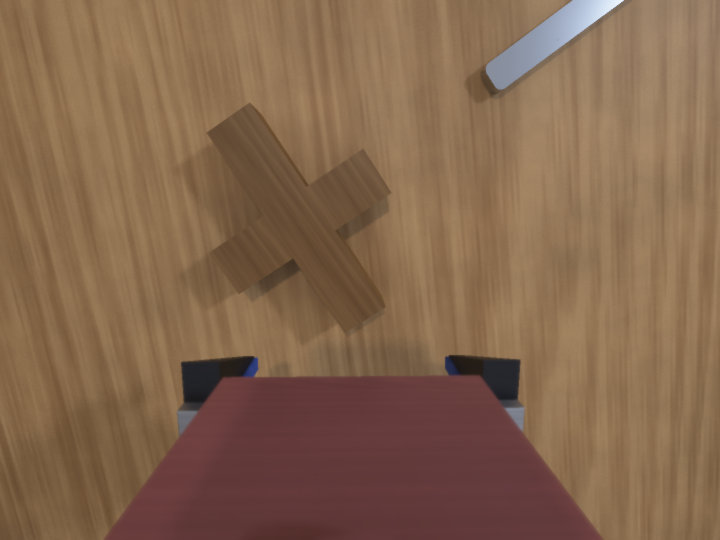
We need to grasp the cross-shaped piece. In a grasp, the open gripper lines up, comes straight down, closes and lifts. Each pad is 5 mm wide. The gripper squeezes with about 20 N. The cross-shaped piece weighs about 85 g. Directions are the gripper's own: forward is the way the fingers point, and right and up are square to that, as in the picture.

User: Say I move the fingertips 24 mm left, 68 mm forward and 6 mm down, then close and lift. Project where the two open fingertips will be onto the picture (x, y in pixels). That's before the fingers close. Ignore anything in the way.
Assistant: (242, 327) and (376, 327)

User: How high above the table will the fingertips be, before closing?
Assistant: 12 mm

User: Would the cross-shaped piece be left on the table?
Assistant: Yes
